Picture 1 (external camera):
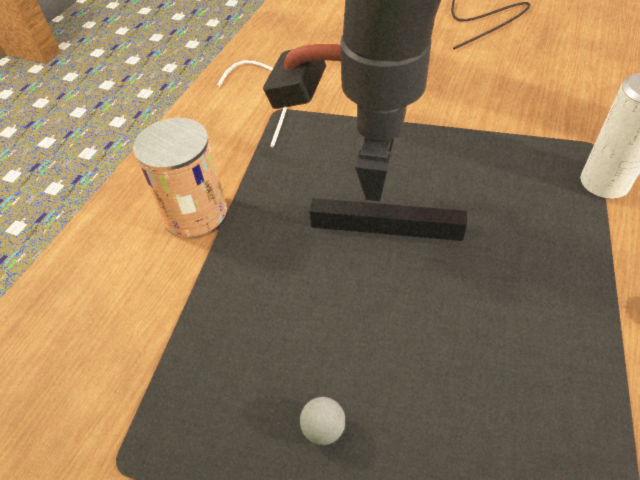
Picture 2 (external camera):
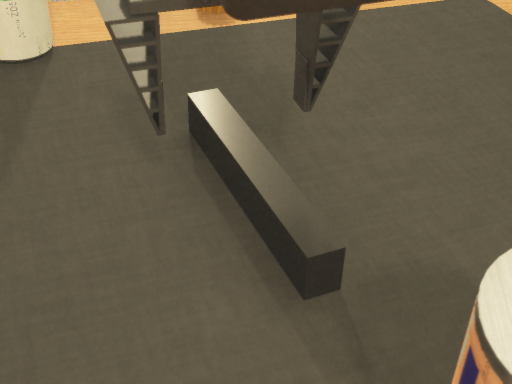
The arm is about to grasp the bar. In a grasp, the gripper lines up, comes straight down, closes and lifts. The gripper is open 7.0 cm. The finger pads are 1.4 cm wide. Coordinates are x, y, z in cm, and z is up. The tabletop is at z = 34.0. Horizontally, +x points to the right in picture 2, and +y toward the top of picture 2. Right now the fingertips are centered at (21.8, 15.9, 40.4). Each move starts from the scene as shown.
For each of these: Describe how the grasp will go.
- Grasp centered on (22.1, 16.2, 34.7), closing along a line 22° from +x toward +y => It's held firmly, and lifts cleanly.
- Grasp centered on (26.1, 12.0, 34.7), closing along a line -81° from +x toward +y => A finger hits the bar on the way in.
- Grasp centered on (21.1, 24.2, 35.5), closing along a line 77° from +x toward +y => A finger hits the bar on the way in.
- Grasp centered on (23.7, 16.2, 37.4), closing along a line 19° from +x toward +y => The fingers miss it, and close on air.
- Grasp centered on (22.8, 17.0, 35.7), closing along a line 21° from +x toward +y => It's held firmly, and lifts cleanly.
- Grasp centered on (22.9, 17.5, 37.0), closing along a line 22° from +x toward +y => The fingers miss it, and close on air.
